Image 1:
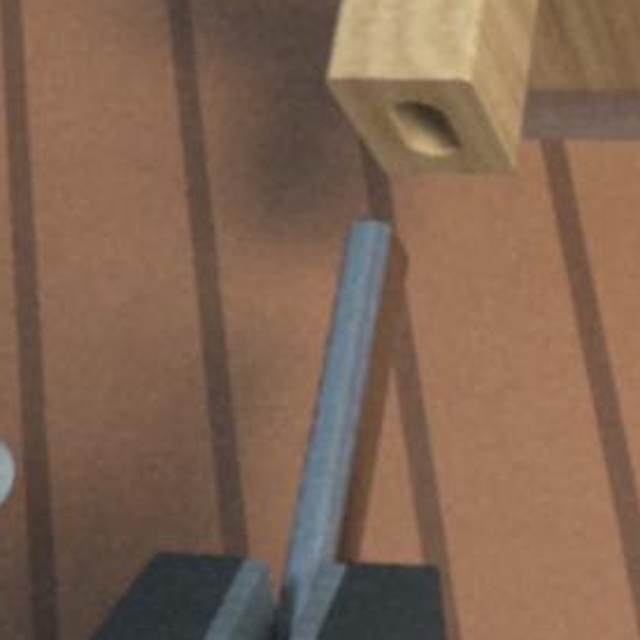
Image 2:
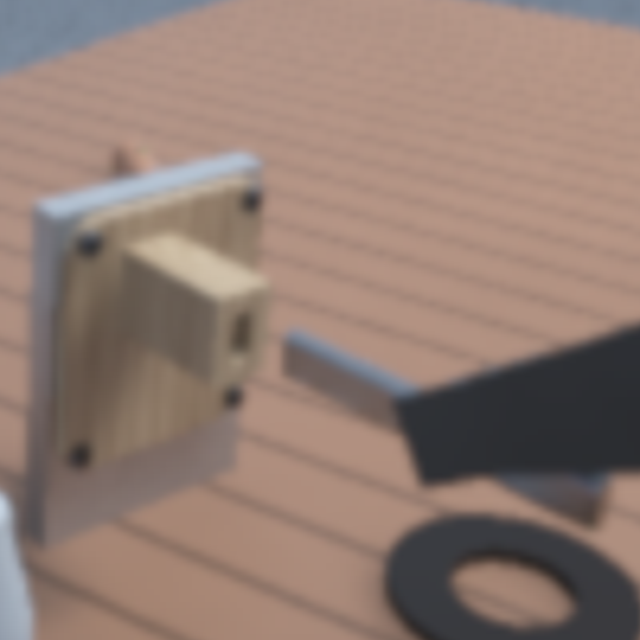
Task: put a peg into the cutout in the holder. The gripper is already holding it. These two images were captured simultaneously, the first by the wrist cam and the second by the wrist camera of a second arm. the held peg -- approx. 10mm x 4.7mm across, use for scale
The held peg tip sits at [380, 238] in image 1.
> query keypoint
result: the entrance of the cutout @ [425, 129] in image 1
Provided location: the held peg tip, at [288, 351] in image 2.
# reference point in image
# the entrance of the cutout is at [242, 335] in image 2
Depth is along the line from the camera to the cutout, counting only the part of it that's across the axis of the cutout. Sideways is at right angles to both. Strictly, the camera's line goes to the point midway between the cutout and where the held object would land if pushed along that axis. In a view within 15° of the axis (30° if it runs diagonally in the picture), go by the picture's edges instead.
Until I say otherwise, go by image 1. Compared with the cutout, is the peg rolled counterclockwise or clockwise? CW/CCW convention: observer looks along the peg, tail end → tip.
clockwise

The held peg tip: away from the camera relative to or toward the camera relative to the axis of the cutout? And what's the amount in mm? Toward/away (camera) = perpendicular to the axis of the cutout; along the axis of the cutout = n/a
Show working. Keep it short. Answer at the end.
Image 1: tip at [380, 238], cutout at [425, 129]
Image 2: tip at [288, 351], cutout at [242, 335]
Let g be the gap along the axis, d the offset away from image 1's camera, and s the offset to the right in image 1
s ≈ -2.7 mm
In image 1 it looks 11.3 mm out along the axis: 0.89 g + 0.46 d = 11.3
In image 2 it looks -1.6 mm across the axis (down is positive): 0.97 d - 0.24 s = -1.6
Solving: g = 13.9 mm, d = -2.3 mm
Final answer: toward, 2.3 mm

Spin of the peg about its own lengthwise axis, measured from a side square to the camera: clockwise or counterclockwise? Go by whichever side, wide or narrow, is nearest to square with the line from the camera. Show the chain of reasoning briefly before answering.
Across its tip, its midline runs from [362, 238] to [397, 239]
Square to the camera, that would run from [361, 235] to [398, 242]
So it's rolled about 18° counterclockwise
Final answer: counterclockwise

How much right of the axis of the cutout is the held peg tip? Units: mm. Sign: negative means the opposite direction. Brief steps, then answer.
Tip at [380, 238], cutout at [425, 129]
Gap along the axis ≈ 14.0 mm
Pushed straight in, it lands at [400, 114]
Its miss has a component of 27.2 px left
Scale that way ≈ 10.09 px/mm
Offset = 27.2 / 10.09 = 2.7 mm
Final answer: -2.7
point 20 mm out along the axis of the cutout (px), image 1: [397, 307]
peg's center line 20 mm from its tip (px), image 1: [346, 429]
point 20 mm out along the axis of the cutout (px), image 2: [315, 375]
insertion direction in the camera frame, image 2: [-0.63, -0.33, 0.71]
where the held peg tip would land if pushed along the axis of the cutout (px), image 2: [237, 323]

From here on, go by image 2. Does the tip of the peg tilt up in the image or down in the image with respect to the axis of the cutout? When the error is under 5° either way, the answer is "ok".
ok

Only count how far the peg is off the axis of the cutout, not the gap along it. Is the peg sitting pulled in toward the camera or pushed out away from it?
Pulled in toward the camera, 3.2 mm.

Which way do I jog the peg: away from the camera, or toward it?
away
